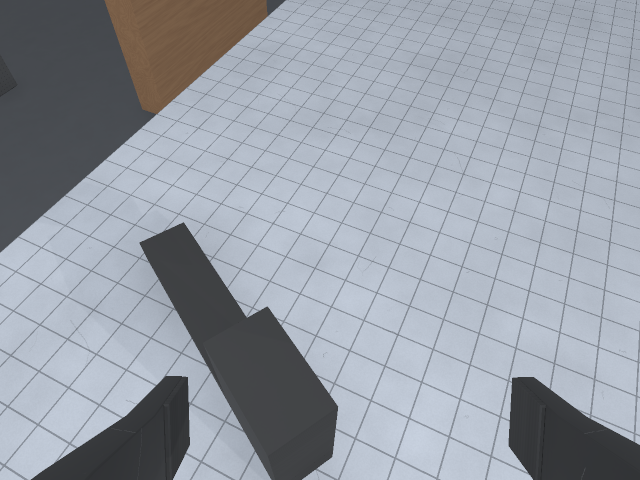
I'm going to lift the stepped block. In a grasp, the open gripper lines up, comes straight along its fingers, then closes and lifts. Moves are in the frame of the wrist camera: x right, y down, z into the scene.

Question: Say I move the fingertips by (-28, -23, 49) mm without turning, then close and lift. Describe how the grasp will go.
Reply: It slips out of the fingers as they lift.

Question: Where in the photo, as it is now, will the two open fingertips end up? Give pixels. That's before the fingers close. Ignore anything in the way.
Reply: (153, 308) and (389, 309)
